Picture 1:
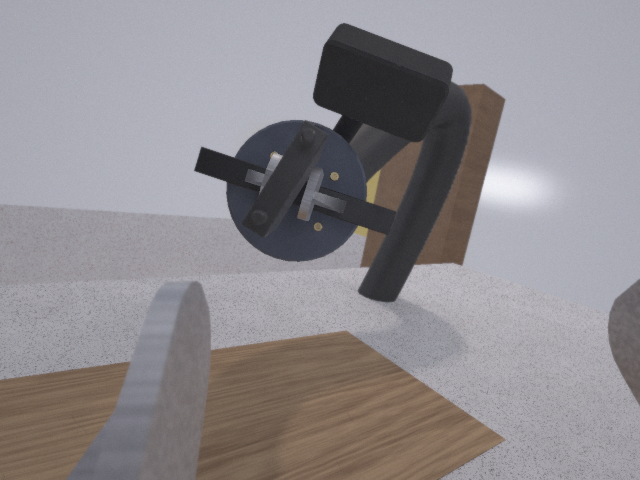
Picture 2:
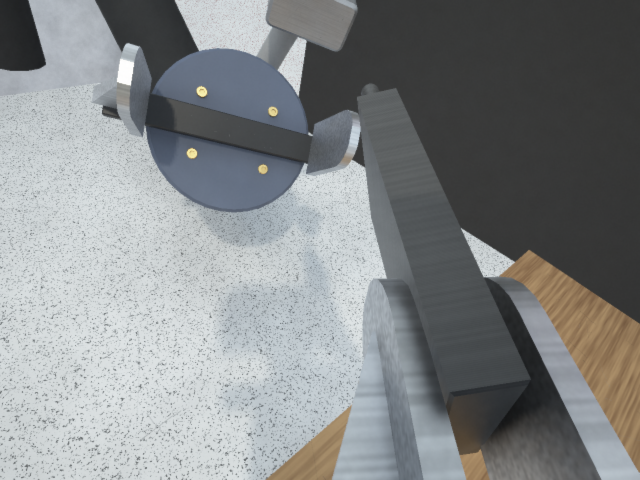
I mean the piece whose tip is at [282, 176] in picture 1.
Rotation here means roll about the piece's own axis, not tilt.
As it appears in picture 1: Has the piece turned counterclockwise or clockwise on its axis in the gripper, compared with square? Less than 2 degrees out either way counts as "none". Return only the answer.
Clockwise
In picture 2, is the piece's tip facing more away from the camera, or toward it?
Away
